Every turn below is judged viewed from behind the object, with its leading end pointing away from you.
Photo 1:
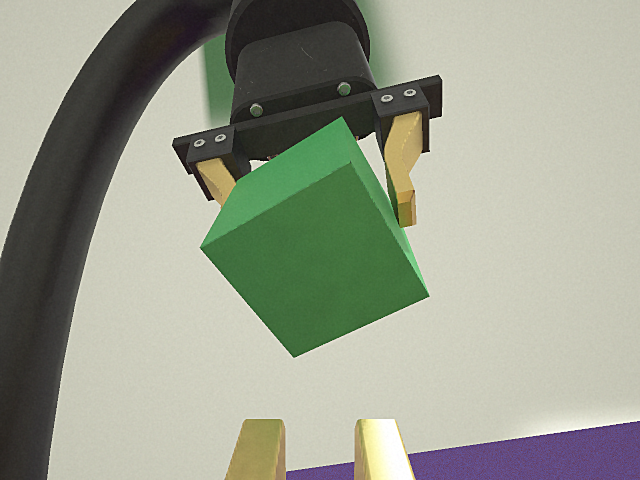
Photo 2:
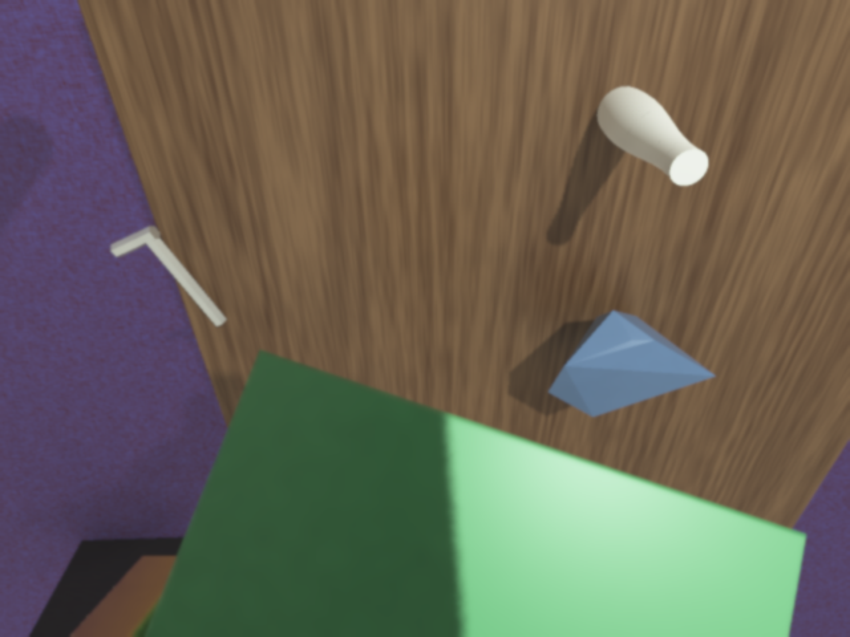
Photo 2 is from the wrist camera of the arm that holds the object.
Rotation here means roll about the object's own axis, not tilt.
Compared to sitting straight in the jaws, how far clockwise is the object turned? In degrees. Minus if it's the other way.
+18
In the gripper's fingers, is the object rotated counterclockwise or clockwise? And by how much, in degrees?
18° clockwise
